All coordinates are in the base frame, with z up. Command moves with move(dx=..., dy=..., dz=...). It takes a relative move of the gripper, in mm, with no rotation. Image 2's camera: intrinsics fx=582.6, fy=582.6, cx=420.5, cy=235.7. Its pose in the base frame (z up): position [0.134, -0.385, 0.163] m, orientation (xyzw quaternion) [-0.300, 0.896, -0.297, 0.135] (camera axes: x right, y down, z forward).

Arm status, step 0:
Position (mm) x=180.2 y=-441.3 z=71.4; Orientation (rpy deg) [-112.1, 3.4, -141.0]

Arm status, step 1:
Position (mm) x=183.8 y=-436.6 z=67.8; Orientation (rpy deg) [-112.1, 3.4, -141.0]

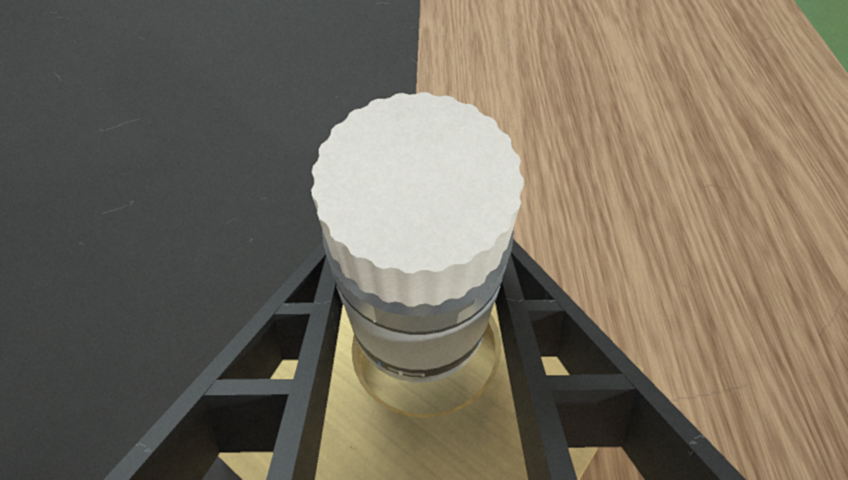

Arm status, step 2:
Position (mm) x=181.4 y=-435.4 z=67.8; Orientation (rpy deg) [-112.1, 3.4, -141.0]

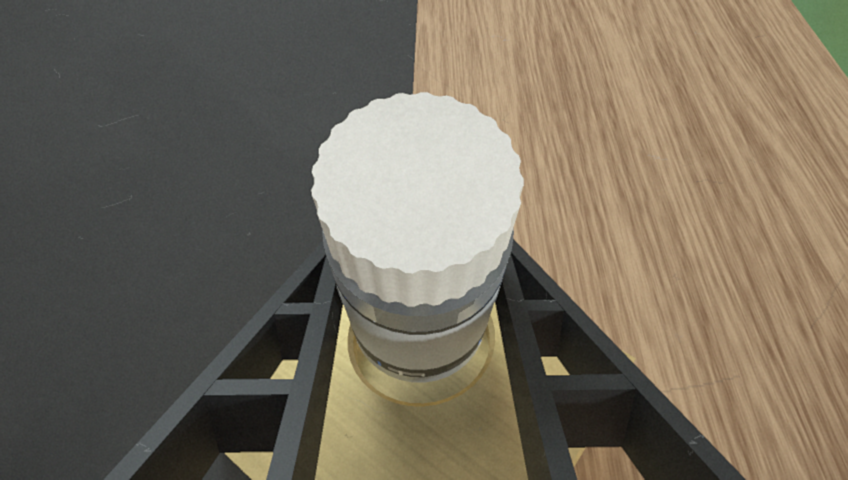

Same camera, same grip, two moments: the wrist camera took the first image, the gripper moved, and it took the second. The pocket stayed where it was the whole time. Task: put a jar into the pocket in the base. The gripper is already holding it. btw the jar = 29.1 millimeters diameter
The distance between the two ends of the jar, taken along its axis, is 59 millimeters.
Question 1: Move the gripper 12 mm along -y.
move(dx=0.0, dy=-12.0, dz=0.0)
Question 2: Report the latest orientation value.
[-112.1, 3.4, -141.0]
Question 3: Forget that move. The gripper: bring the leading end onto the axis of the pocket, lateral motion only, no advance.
move(dx=-0.6, dy=0.8, dz=0.0)
